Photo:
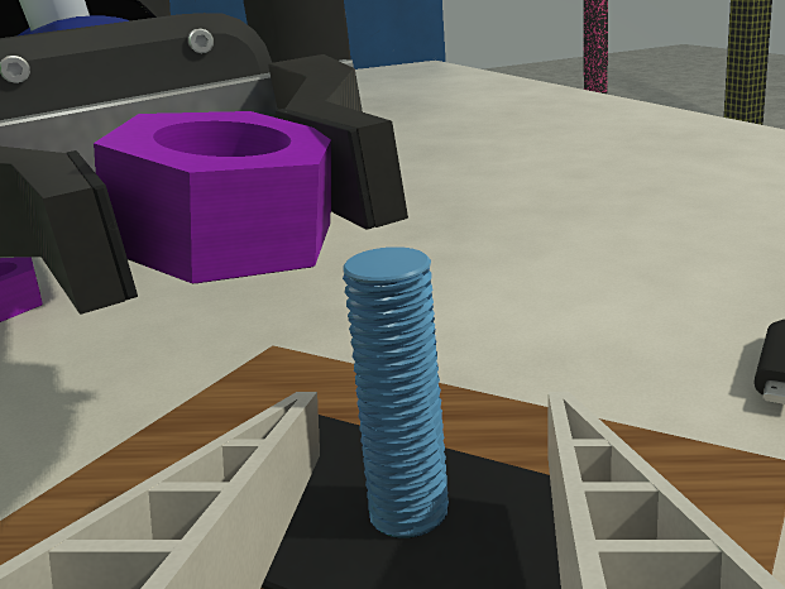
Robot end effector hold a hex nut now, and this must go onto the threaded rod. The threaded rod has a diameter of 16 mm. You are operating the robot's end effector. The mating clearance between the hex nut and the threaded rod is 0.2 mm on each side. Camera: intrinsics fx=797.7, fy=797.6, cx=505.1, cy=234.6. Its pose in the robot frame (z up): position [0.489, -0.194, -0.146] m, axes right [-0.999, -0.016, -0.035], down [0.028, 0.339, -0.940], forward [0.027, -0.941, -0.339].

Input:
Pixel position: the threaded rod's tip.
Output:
(386, 261)

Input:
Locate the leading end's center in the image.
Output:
(224, 237)

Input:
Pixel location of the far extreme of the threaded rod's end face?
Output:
(381, 247)

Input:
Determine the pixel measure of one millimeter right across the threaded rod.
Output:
5.7

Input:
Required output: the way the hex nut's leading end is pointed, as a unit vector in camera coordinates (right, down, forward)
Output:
[-0.12, 0.93, 0.36]

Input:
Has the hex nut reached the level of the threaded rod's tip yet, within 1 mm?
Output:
No

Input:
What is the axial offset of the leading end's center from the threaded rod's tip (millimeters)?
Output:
16.9 mm

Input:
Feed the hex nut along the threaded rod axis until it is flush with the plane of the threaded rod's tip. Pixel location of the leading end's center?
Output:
(243, 351)

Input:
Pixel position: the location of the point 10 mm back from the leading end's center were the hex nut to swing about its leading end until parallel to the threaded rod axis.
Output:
(212, 164)

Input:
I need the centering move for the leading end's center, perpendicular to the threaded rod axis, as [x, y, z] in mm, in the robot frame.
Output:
[-14.9, -32.7, 0.0]

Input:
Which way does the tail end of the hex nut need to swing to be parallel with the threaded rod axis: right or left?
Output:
Left

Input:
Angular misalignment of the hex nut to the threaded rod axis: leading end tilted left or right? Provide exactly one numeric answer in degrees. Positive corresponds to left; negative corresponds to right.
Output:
8

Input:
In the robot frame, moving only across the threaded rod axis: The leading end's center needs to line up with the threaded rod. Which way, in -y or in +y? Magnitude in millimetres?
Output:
-y, 32.7 mm

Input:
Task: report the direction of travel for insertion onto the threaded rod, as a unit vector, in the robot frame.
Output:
[0.00, 0.00, -1.00]

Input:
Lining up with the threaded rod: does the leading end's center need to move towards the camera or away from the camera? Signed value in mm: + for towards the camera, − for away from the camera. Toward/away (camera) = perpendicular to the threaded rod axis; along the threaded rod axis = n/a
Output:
-27.4

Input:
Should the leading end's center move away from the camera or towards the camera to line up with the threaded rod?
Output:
Away

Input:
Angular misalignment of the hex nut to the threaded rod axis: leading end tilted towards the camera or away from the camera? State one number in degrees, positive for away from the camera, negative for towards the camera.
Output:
4

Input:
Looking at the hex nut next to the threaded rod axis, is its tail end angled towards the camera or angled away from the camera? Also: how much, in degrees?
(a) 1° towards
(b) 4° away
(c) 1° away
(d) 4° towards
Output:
d

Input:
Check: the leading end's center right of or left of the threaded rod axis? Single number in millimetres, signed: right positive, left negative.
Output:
-23.2

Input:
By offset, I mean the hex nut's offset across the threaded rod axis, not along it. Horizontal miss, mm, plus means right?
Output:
-23.2 mm
